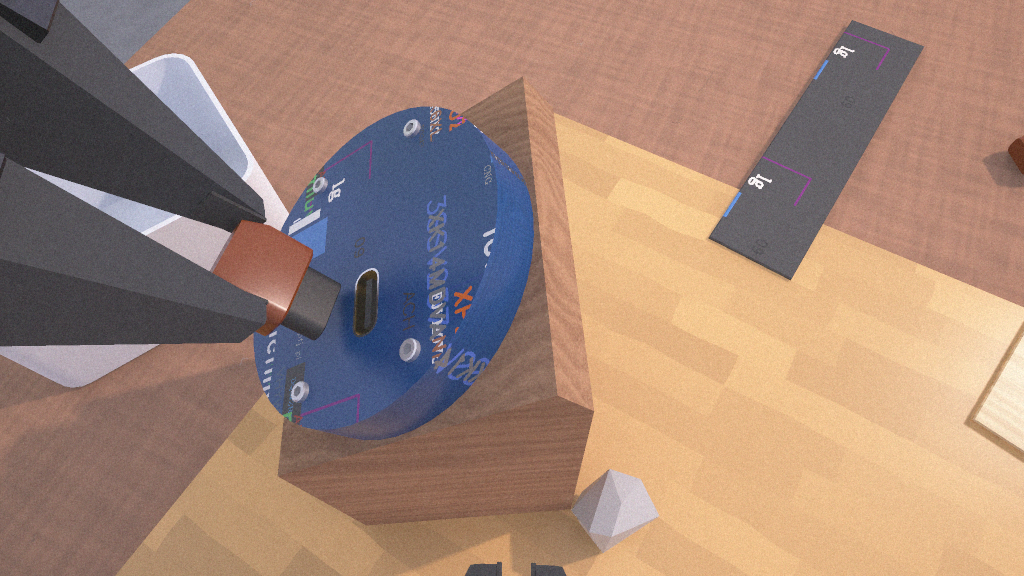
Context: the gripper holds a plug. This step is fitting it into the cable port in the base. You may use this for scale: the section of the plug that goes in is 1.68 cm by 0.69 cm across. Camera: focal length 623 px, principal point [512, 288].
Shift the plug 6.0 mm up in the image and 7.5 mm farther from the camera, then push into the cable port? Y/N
No. That move goes the wrong way. Tilt the plug's back end 5.0 deg down in the image and 20.2 deg closer to the camera, pivoting on its tip. Roll it 2.0 deg counterclockwise, as seen from its back end. Move the plug 6.0 mm up in the image and 7.5 mm closer to the camera. Then push it straight in.

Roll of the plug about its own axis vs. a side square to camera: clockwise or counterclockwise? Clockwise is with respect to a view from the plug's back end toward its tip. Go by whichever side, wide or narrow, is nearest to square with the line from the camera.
counterclockwise

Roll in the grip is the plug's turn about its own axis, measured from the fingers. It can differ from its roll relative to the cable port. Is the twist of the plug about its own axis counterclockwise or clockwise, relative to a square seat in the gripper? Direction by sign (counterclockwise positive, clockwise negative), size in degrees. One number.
-12.5
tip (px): [327, 311]
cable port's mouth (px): [365, 301]
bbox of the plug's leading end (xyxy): [313, 284, 341, 340]
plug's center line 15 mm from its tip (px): [272, 283]
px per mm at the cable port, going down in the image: 4.0
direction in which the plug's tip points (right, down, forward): [0.76, 0.48, 0.44]
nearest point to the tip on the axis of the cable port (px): [353, 296]
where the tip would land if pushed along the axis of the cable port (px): [340, 316]
